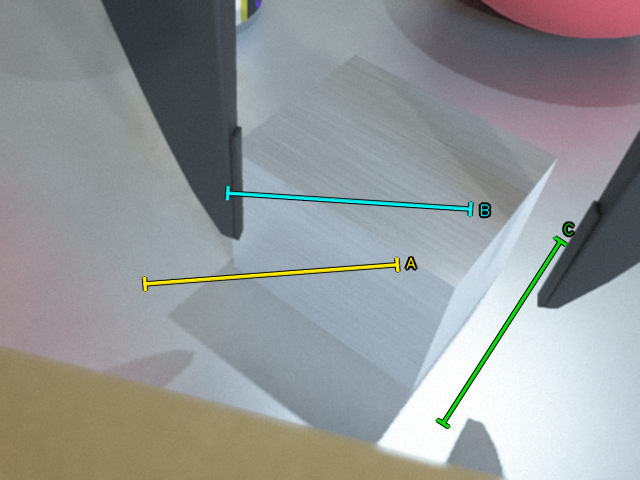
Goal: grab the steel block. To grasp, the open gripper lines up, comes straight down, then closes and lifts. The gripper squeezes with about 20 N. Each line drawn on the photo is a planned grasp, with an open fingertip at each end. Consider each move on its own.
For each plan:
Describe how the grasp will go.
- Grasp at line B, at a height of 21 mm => A finger hits the steel block on the way in.
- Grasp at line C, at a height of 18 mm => The fingers miss it, and close on air.
